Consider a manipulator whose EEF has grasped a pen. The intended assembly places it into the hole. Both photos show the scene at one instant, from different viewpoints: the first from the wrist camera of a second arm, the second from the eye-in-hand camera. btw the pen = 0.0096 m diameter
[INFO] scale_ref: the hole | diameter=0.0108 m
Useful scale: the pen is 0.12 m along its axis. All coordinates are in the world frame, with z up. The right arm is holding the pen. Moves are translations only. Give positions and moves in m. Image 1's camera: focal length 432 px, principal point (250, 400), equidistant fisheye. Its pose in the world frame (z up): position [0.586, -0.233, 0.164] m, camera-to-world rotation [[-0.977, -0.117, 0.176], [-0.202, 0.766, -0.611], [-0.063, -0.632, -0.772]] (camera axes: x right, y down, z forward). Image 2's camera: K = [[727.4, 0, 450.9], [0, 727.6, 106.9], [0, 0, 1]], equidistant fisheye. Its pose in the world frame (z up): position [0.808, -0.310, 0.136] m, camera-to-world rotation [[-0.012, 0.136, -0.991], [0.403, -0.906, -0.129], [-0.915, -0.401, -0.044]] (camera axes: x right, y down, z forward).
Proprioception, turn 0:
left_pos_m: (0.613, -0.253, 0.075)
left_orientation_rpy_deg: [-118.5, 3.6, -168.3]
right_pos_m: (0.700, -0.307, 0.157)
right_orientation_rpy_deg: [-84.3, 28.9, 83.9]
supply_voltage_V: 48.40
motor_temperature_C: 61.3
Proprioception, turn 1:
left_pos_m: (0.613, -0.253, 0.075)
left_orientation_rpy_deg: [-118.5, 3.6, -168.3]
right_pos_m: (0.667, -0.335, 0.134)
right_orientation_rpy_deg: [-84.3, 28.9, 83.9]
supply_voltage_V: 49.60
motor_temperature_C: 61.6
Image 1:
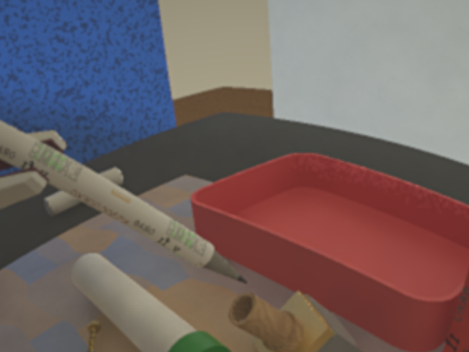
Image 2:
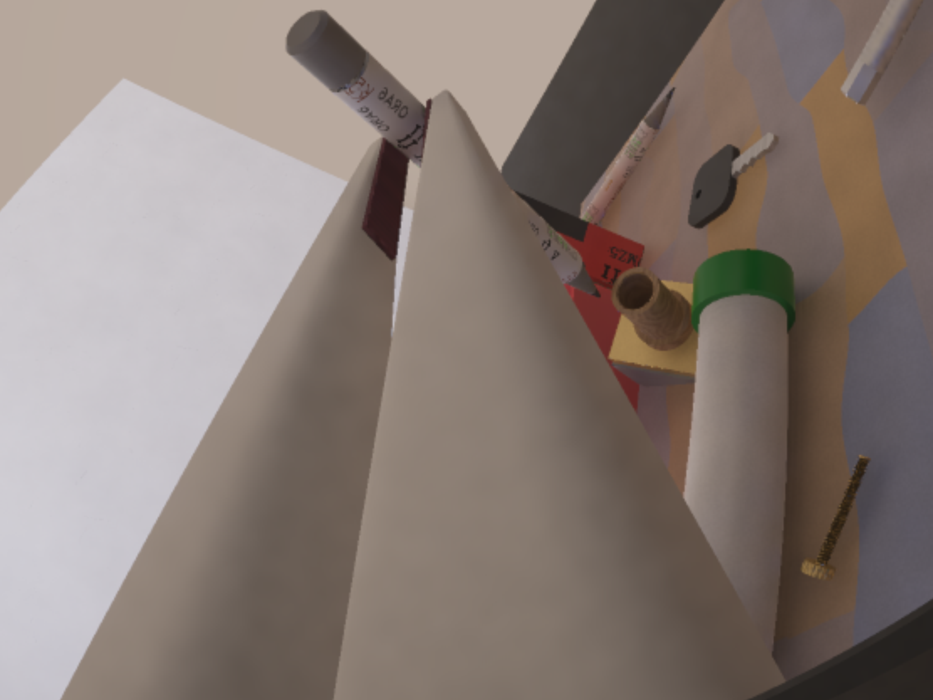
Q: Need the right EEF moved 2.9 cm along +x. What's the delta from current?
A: (0.029, 0.000, 0.000)
